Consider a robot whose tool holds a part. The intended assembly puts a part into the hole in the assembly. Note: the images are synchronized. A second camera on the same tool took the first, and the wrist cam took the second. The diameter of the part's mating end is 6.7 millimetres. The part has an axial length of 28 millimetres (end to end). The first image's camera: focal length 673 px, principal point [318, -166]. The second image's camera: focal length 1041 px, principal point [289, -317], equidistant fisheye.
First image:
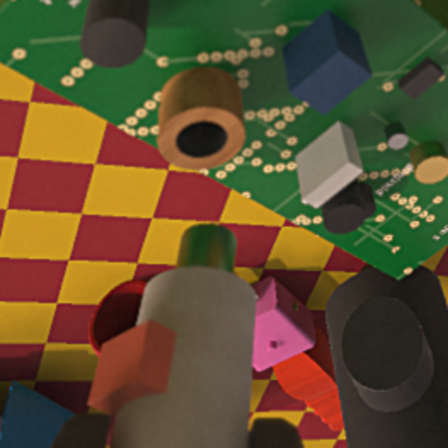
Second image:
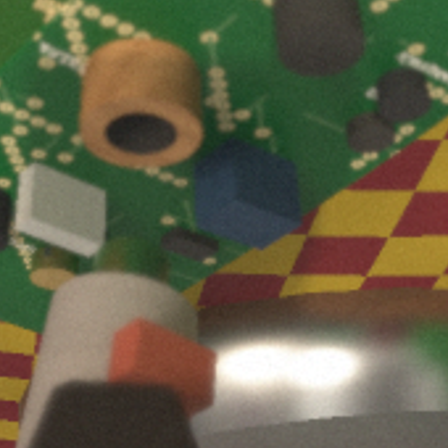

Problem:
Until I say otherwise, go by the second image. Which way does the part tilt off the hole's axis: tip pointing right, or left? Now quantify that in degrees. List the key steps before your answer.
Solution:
Tip at [133, 259]
10 mm back along its center line: [119, 348]
If it were straight, that would be at [133, 357]
The difference has a component of 13.8 px left
At about 12.12 px/mm, that's 13.8 / 12.12 = 1.1 mm
Its back end leans asin(1.1 / 10) = 6° that way, so its tip points right
Answer: 6° right
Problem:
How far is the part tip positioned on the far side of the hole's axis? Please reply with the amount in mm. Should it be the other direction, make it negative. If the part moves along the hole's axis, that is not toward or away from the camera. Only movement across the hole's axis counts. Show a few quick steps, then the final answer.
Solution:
The second image: tip at [133, 259], hole at [140, 134]
The first image: tip at [209, 238], hole at [201, 139]
Let g be the gap along the axis, d the offset away from the second image's camera, and s the offset to the right in the second image
s ≈ -0.6 mm
In the second image it looks 11.6 mm out along the axis: 0.81 g + 0.59 d = 11.6
In the first image it looks 0.7 mm across the axis (right is positive): 0.99 d + 0.15 s = 0.7
Solving: g = 13.7 mm, d = 0.8 mm
Answer: 0.8
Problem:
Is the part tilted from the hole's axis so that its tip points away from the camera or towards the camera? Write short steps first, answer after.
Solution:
Tip at [133, 259]
10 mm back along its center line: [119, 348]
If it were straight, that would be at [133, 357]
The difference has a component of 7.0 px towards the camera
At about 4.68 px/mm, that's 7.0 / 4.68 = 1.5 mm
Its back end leans asin(1.5 / 10) = 9° that way, so its tip points away from the camera
Answer: away
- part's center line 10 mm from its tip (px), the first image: [195, 333]
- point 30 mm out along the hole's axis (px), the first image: [205, 391]
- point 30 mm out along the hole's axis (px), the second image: [141, 419]
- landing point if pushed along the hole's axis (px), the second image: [134, 138]
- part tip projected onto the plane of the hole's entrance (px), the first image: [207, 142]
